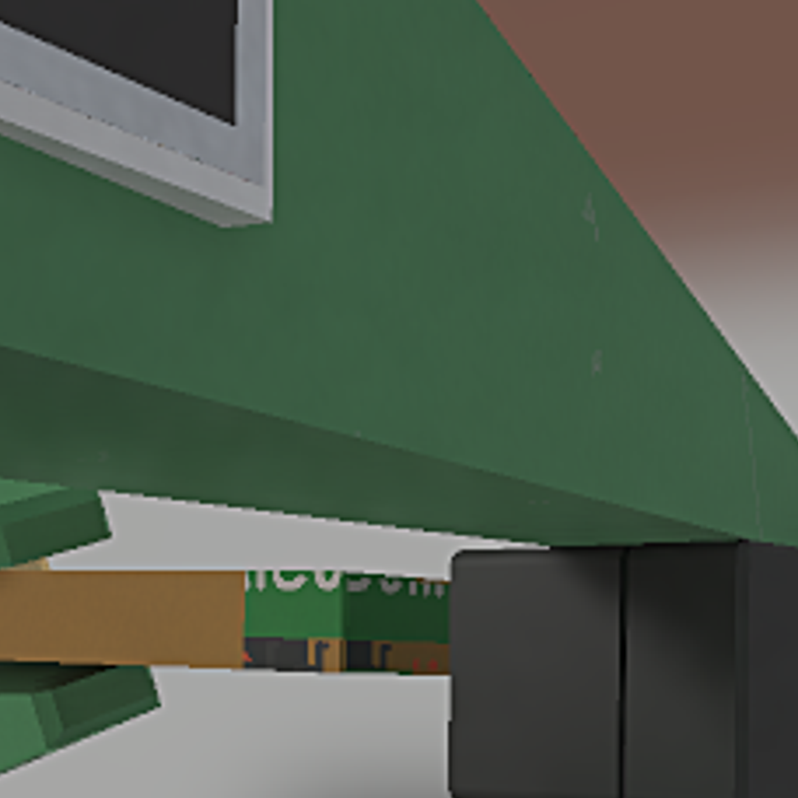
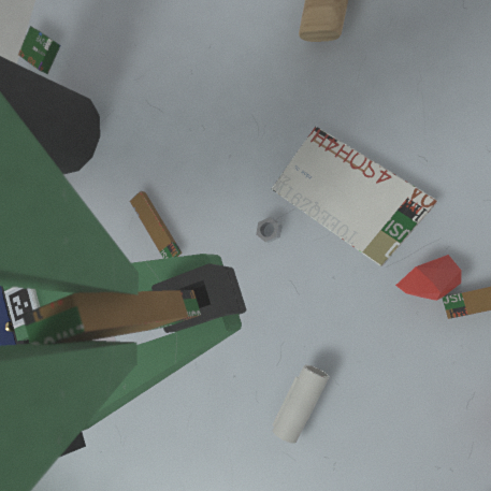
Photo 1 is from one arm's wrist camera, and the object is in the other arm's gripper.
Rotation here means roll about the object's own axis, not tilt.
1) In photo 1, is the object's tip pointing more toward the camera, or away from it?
Toward

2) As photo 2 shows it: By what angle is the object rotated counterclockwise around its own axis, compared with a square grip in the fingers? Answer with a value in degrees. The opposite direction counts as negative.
+19
